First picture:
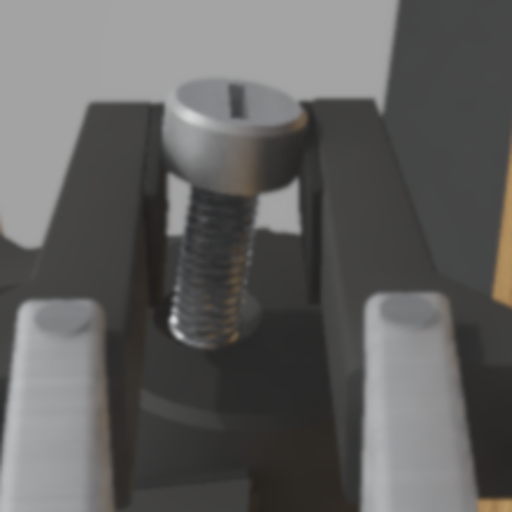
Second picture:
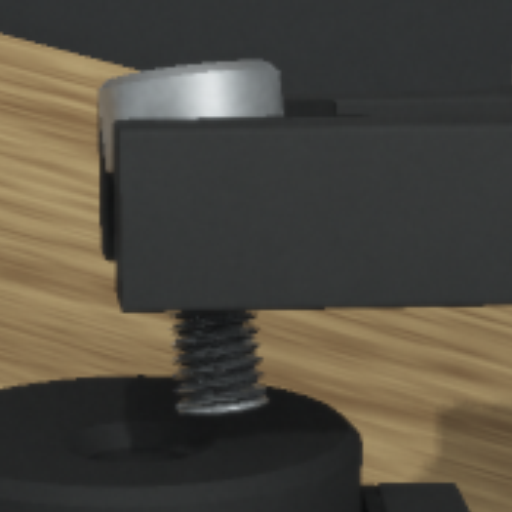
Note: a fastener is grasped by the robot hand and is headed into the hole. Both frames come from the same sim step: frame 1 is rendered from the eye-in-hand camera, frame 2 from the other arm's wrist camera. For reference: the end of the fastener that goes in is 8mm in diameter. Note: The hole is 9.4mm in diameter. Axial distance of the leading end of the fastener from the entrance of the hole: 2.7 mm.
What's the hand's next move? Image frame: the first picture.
Tilt the fastener's rear end 8.7° left and 4.8° closer to the camera, pivoting on its tip. Shift the fastener 7.2 mm farther from the camera. Then push it straight in.
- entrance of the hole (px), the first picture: (207, 314)
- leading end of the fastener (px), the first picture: (204, 331)
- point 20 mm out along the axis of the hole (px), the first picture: (203, 167)
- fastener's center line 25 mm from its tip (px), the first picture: (234, 129)
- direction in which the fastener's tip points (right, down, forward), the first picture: [-0.15, 0.93, 0.33]
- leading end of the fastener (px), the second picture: (222, 408)
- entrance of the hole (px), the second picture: (138, 441)
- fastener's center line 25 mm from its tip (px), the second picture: (191, 111)
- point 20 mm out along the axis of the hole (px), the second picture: (134, 207)
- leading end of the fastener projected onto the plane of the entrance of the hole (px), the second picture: (222, 439)
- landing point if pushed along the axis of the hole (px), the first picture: (204, 350)
